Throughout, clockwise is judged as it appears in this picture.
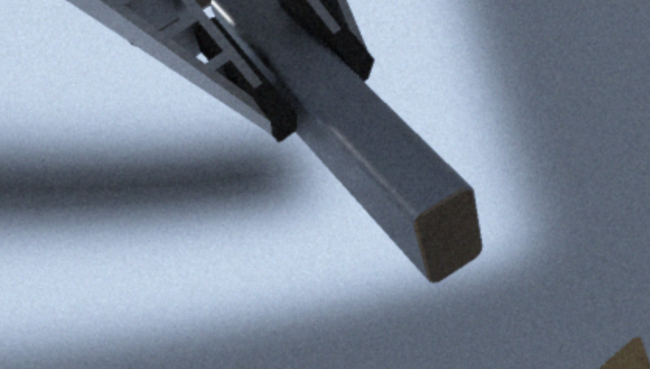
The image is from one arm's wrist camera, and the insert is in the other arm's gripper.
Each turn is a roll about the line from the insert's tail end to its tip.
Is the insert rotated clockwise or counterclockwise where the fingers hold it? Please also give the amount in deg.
Clockwise, 7°
